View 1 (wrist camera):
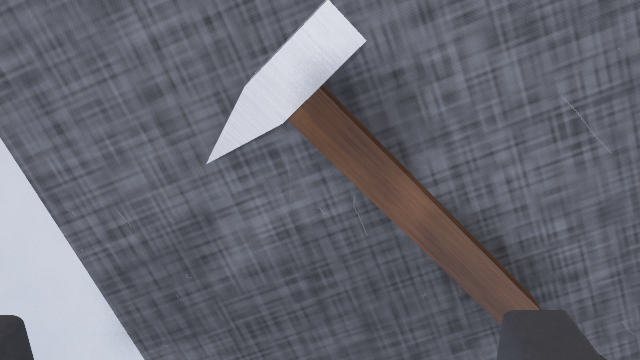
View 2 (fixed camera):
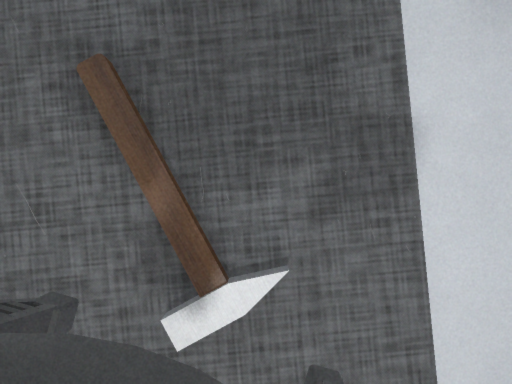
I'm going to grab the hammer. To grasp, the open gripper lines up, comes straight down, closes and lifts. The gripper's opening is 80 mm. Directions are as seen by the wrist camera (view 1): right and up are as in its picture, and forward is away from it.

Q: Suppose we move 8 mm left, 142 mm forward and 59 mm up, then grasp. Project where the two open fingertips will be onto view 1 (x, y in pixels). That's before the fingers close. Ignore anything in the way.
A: (194, 111) and (370, 109)

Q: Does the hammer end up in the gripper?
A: Yes

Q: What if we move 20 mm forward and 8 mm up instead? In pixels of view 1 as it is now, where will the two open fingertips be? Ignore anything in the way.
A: (84, 273) and (465, 269)

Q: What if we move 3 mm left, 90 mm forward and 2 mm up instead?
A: (169, 253) and (399, 251)
